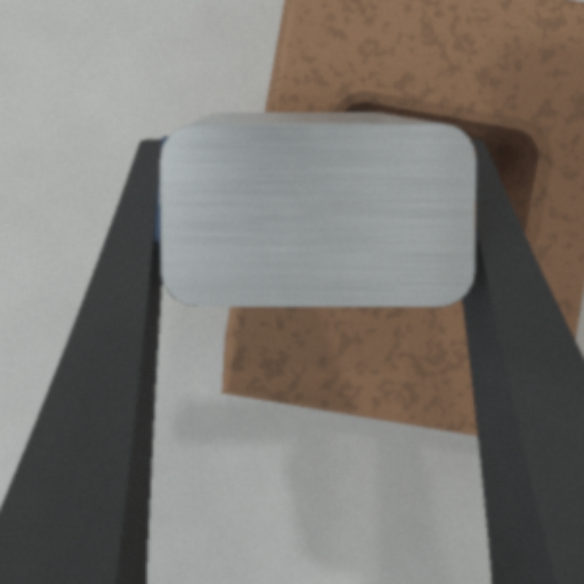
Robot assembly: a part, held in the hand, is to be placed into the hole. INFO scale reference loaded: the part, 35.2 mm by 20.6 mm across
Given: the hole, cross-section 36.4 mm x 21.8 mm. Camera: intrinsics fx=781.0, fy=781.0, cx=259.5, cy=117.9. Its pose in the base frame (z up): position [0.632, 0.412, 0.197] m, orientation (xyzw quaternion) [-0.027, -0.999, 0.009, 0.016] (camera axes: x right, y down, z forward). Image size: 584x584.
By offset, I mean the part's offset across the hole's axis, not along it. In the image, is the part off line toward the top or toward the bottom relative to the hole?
Toward the top
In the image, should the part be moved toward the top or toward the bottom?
Bottom
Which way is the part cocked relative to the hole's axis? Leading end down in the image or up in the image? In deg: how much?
3° up
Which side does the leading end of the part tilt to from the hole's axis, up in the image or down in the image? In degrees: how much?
3° up
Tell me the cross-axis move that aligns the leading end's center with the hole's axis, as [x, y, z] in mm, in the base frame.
[-24.3, 2.1, 0.0]
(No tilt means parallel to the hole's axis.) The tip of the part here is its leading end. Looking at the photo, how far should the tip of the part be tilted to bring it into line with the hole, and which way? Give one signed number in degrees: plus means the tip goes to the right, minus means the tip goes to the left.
-2°
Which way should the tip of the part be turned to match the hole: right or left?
Left
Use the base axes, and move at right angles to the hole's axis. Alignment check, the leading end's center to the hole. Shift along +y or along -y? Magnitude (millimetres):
2.1 mm +y
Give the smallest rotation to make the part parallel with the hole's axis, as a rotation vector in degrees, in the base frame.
[3, -2, 0]
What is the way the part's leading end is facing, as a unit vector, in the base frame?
[-0.03, -0.05, -1.00]
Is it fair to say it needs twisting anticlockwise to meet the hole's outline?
No
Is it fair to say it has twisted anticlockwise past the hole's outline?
Yes
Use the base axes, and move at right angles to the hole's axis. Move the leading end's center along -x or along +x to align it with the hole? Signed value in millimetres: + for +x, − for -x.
-24.3
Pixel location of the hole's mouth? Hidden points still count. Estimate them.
(435, 176)
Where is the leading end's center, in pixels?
(297, 172)
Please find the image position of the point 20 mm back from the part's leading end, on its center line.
(304, 186)
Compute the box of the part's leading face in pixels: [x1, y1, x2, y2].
[195, 112, 400, 232]
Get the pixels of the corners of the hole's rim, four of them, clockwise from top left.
(344, 97), (546, 133), (525, 255), (322, 220)
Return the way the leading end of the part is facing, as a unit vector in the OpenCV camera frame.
[0.00, -0.03, 1.00]
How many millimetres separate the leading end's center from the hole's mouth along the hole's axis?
Unclear from nearly end-on: probably 0 to 5 mm. A look from the side would help.
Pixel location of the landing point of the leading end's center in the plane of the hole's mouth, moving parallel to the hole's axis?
(296, 172)
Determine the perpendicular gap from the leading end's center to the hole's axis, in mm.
24.4
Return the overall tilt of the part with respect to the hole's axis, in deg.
3
